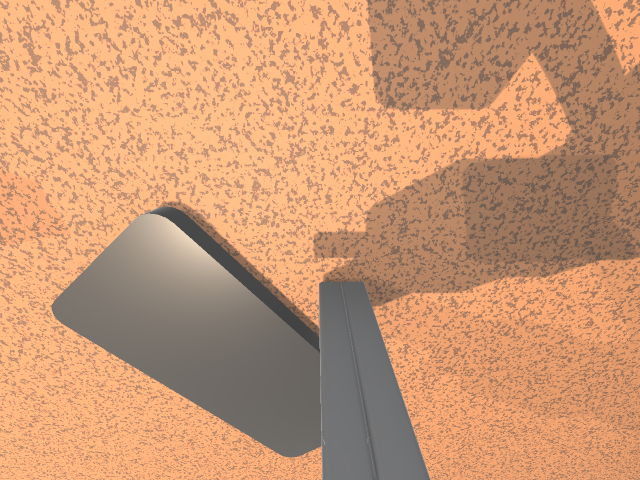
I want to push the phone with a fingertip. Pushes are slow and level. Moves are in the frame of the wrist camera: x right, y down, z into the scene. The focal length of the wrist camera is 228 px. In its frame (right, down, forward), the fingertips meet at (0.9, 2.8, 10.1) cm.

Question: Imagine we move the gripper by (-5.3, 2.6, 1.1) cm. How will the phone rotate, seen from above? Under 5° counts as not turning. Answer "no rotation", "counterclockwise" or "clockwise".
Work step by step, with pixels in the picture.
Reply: The push goes from (340, 302) to (229, 349).
In the picture, it goes mostly left.
The center of mass is at (244, 362).
The push's line passes above the center of mass.
Pushing left, above the center of mass, turns it counterclockwise.
Answer: counterclockwise

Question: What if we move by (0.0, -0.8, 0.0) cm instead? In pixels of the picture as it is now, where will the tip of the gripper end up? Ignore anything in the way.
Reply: (340, 284)
